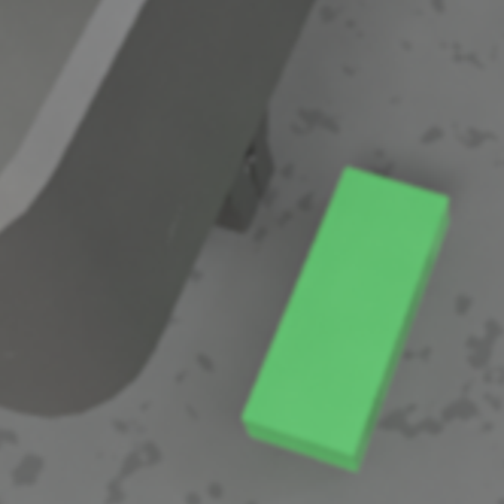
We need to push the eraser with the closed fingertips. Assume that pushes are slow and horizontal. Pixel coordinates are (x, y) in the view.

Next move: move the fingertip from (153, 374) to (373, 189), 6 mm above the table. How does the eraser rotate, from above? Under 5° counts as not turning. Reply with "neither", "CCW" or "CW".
CW
